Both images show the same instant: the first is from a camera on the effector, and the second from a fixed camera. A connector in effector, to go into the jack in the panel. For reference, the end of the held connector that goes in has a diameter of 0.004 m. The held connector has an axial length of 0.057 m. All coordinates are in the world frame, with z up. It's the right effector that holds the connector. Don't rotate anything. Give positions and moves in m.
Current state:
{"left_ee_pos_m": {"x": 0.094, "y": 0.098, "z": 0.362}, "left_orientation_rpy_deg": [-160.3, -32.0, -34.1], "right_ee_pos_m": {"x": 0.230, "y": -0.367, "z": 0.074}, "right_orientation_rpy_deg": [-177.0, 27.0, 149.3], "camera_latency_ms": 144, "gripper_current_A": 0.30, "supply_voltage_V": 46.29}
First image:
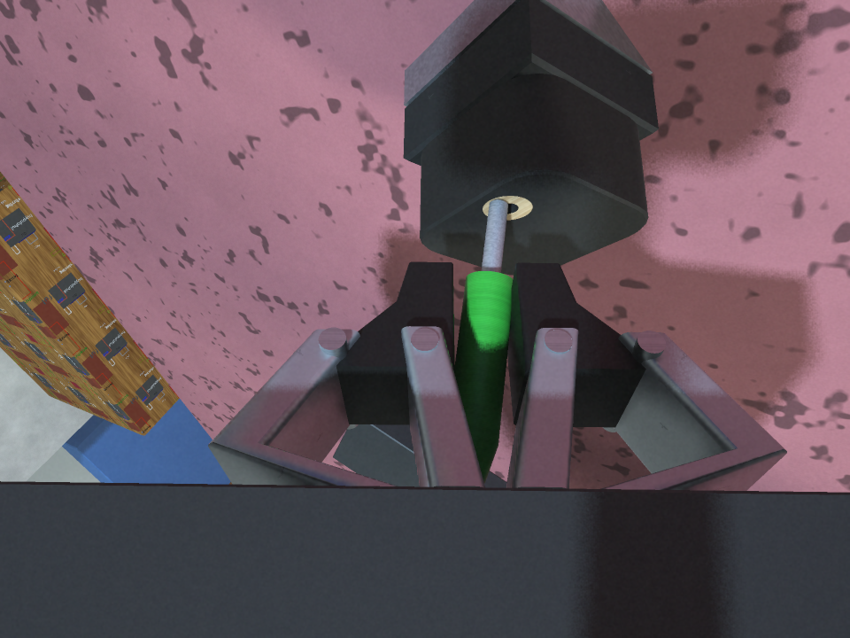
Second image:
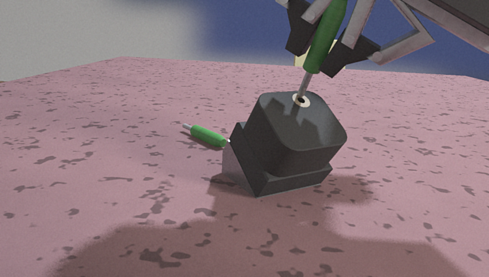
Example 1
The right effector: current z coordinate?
0.074 m
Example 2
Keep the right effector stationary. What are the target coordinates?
{"x": 0.230, "y": -0.367, "z": 0.074}
